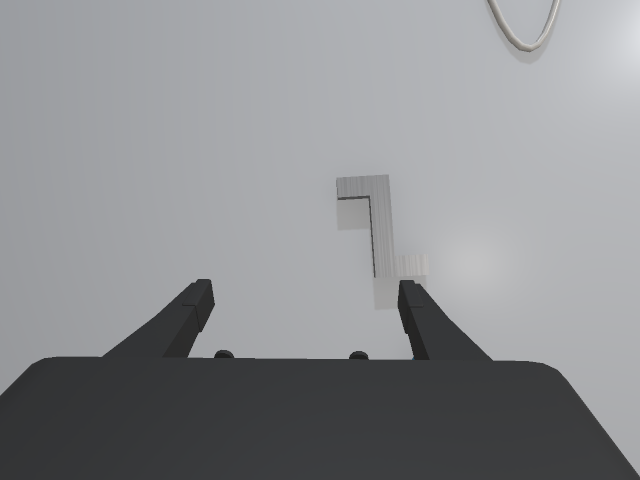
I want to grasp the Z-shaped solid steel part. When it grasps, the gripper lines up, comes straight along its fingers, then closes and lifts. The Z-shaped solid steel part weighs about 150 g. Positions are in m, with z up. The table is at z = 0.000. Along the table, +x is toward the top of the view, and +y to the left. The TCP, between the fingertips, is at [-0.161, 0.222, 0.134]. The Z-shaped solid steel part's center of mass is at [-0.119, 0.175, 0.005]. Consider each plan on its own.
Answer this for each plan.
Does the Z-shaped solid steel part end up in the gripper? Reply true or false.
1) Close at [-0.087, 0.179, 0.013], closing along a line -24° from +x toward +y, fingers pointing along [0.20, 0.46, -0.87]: false
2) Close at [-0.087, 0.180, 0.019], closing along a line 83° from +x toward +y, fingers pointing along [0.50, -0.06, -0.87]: false
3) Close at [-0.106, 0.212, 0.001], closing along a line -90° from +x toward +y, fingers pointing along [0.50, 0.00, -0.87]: false
